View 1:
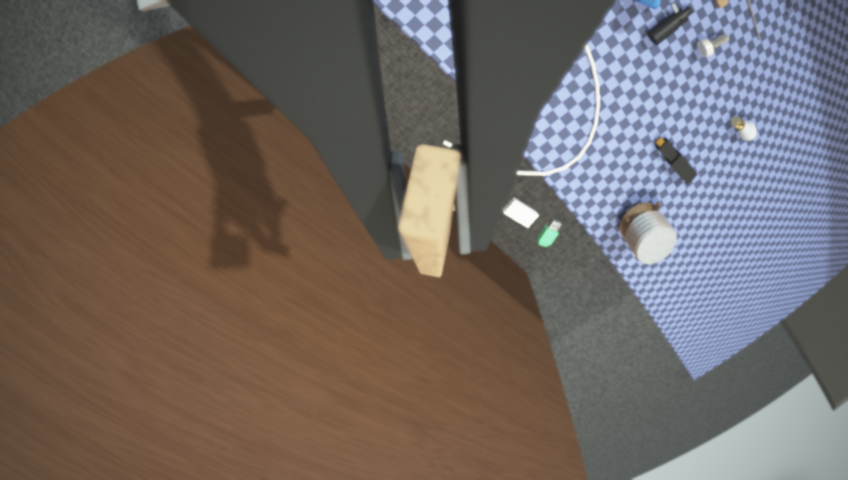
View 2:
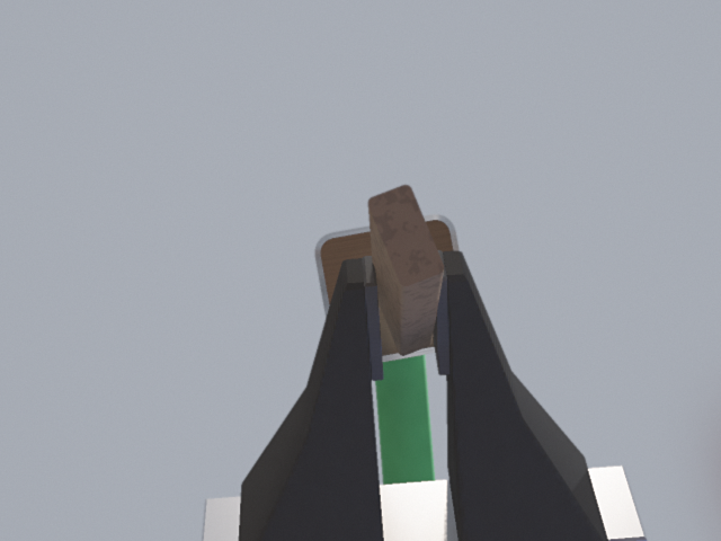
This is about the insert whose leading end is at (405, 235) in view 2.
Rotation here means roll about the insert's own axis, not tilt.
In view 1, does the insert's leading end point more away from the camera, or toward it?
Away

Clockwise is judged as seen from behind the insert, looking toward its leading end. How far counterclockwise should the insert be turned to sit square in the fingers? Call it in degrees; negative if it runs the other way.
+17

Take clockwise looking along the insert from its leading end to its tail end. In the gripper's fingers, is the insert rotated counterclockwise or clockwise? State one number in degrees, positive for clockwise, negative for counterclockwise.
-17

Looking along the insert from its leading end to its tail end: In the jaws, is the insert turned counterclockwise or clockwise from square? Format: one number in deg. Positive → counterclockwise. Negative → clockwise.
+17
